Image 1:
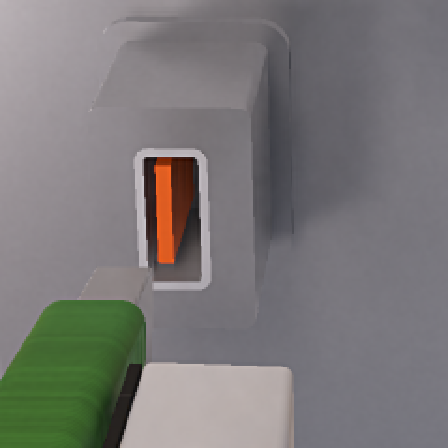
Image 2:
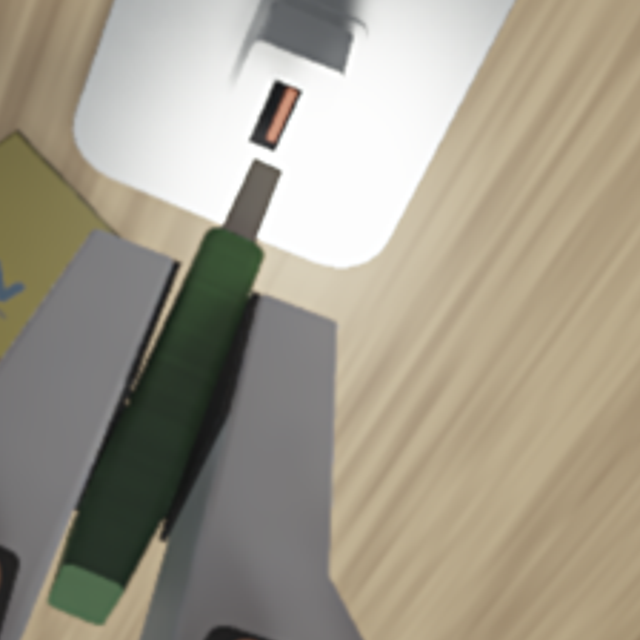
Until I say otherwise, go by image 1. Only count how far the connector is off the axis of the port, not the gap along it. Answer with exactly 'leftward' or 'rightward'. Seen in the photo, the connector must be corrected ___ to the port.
rightward
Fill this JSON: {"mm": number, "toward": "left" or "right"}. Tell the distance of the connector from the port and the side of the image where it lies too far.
{"mm": 1, "toward": "left"}
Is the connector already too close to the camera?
No
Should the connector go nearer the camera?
Yes
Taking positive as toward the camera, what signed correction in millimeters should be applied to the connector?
+1 mm
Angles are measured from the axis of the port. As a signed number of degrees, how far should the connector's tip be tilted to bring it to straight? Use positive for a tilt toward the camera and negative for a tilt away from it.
+14°
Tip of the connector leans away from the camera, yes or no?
Yes
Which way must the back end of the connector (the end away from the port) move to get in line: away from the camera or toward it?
Away from the camera
